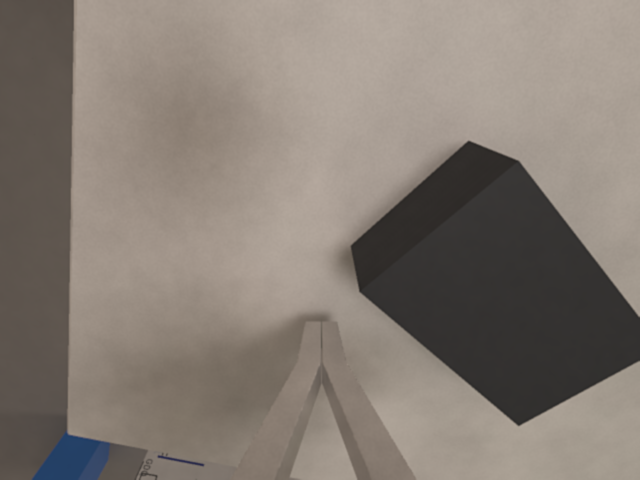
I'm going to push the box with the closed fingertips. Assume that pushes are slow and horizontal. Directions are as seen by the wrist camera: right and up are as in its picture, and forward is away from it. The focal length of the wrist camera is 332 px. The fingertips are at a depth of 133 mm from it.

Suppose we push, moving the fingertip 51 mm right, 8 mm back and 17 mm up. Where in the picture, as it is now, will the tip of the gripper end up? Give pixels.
[457, 293]

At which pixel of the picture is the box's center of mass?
[495, 293]

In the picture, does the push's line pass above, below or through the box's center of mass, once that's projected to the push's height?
Through it

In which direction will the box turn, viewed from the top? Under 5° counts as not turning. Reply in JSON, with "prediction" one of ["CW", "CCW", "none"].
{"prediction": "none"}
